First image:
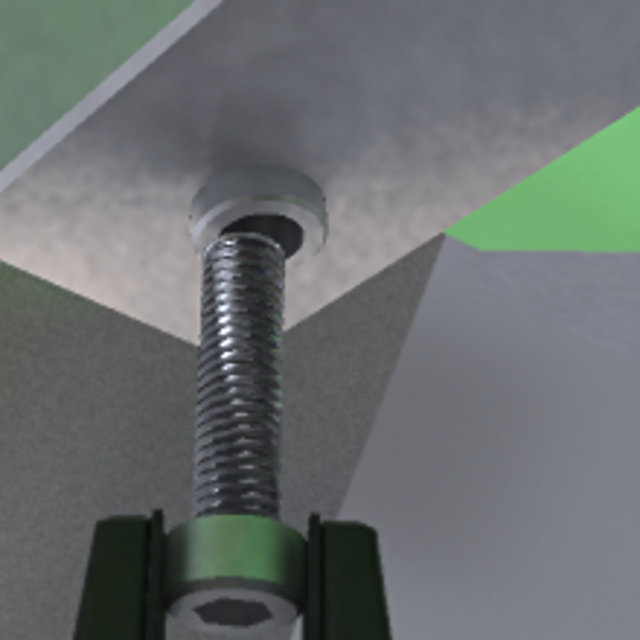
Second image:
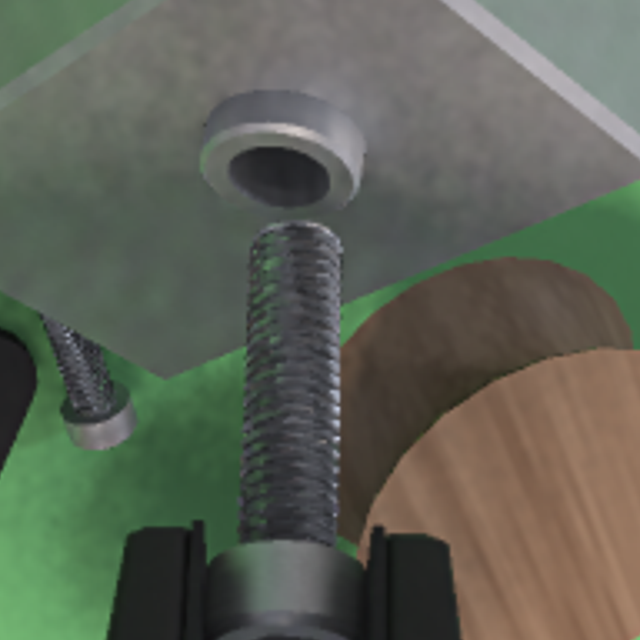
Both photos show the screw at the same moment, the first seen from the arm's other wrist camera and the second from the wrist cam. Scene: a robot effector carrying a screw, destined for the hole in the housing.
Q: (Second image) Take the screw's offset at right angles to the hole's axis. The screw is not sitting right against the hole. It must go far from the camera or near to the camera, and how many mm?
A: Near to the camera, by 3 mm.

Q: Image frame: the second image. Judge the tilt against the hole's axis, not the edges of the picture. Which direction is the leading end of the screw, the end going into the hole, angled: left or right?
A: left

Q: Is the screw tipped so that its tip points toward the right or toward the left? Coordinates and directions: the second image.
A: Its tip points toward the left.

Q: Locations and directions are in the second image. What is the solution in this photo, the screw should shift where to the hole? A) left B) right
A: A

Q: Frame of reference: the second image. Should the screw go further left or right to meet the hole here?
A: left

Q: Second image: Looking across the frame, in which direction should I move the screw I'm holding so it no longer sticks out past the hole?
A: To the left.

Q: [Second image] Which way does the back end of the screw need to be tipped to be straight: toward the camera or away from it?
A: The back end needs to be tipped away from the camera.
